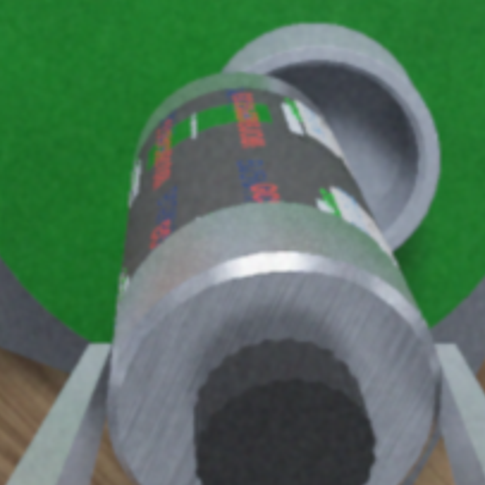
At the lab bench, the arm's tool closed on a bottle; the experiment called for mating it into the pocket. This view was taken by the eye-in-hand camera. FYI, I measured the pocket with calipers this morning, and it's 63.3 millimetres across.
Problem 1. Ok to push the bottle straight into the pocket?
No. Swing the bottle's tail end 6 degrees to the left and 2 degrees nearer to the camera, pivoting on its leading end. Shift the bottle 24.8 mm to the right and 2.8 mm further from the camera. Then slide it straight in.

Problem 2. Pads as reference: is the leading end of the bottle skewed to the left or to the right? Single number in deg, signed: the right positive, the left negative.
-6
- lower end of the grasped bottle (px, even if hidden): (236, 167)
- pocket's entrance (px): (317, 165)
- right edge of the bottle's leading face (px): (329, 162)
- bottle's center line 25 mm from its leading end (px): (242, 201)
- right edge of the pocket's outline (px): (419, 164)
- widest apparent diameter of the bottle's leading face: 189 px
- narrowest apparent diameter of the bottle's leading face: 175 px
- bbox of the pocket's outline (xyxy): [215, 66, 419, 259]
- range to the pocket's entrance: 28.6 cm
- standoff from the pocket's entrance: 8.5 mm
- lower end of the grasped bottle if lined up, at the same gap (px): (319, 175)
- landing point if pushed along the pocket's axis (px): (237, 158)
